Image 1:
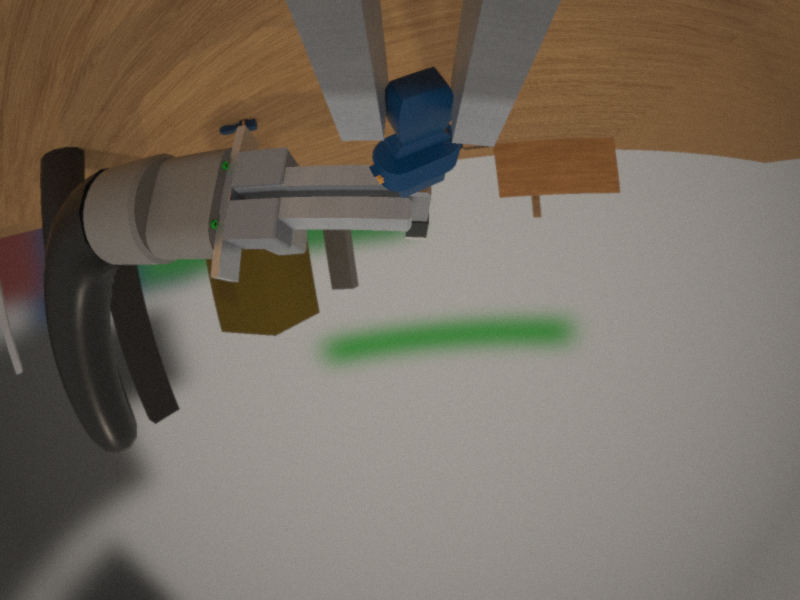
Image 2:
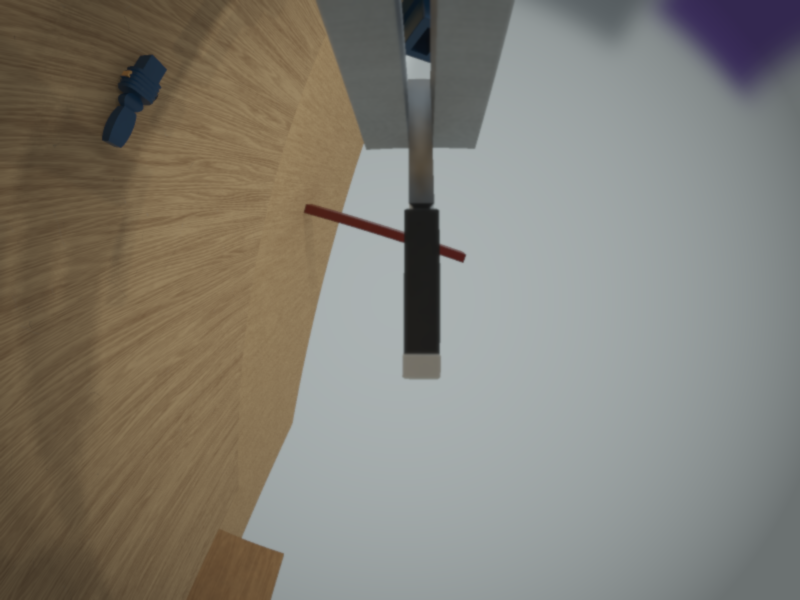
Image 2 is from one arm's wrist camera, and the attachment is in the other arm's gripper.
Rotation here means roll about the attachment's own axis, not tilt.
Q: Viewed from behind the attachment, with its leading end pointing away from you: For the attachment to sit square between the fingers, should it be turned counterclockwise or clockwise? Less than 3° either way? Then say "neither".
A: Clockwise
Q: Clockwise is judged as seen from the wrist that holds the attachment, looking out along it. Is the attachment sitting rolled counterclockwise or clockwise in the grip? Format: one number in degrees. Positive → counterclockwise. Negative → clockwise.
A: 29
